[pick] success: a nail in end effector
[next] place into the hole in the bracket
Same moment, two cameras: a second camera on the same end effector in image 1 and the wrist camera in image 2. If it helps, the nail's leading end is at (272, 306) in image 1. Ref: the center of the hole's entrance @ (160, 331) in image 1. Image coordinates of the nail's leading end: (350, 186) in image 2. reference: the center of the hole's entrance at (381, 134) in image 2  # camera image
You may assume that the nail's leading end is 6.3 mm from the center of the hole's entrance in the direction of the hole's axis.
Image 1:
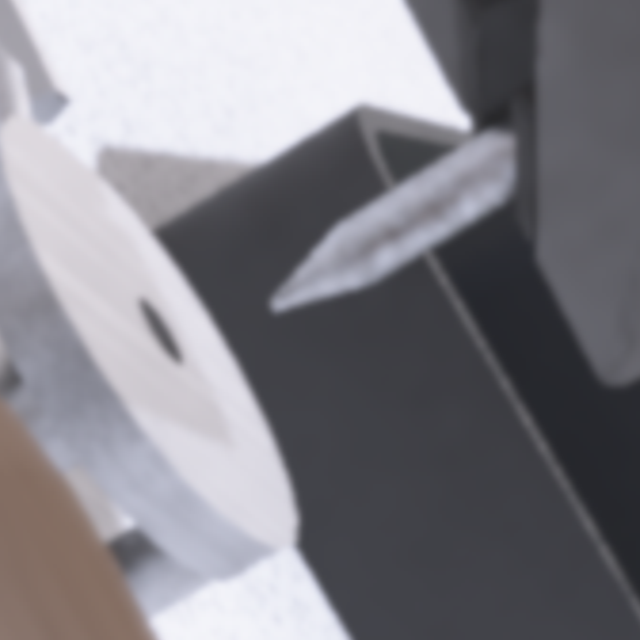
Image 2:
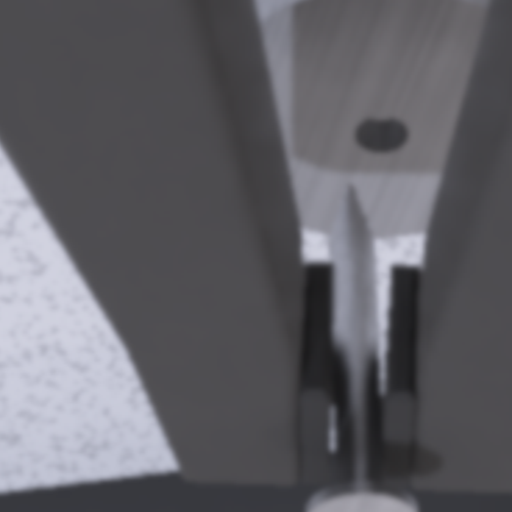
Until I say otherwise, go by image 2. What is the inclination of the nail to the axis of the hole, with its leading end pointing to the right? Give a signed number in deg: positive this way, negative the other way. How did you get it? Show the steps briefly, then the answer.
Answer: Leading end at (350, 186)
20 mm back along its center line: (357, 407)
If it were straight, that would be at (349, 399)
The difference has a component of 8.3 px to the right
At about 13.9 px/mm, that's 8.3 / 13.9 = 0.6 mm
Its back end leans asin(0.6 / 20) = 2° that way, so its leading end points to the left
Answer: -2
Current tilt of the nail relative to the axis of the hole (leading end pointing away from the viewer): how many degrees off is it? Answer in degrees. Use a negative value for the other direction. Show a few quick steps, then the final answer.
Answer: If it were straight, the nail would be seen about 49° from end-on
It's seen about 52° from end-on
Its back end leans 52 - 49 = 3° away from the viewer, so its leading end points toward the viewer
Answer: -3
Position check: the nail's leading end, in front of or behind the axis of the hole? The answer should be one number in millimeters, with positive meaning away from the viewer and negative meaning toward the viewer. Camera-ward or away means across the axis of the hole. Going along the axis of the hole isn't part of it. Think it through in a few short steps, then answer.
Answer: Image 2: leading end at (350, 186), hole at (381, 134)
Image 1: leading end at (272, 306), hole at (160, 331)
Let g be the gap along the axis, d the offset away from image 2's camera, and s the offset to the right in image 2
s ≈ -2.4 mm
In image 2 it looks 3.8 mm out along the axis: 0.74 g + 0.68 d + 0.01 s = 3.8
In image 1 it looks 5.7 mm out along the axis: 0.98 g + 0.21 d + 0.07 s = 5.7
Solving: g = 6.2 mm, d = -1.2 mm
Answer: -1.2
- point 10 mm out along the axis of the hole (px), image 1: (317, 236)
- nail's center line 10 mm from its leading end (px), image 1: (432, 206)
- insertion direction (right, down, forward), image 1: [-0.85, 0.51, 0.11]
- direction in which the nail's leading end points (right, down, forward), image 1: [-0.85, 0.53, 0.06]
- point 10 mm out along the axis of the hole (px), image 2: (382, 233)
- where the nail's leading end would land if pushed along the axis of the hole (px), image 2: (350, 124)
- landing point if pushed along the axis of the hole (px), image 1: (173, 366)
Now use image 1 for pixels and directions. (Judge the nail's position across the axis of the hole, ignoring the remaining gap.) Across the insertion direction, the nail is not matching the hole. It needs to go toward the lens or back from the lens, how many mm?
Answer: Back from the lens, 1.8 mm.
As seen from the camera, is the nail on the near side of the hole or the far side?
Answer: near
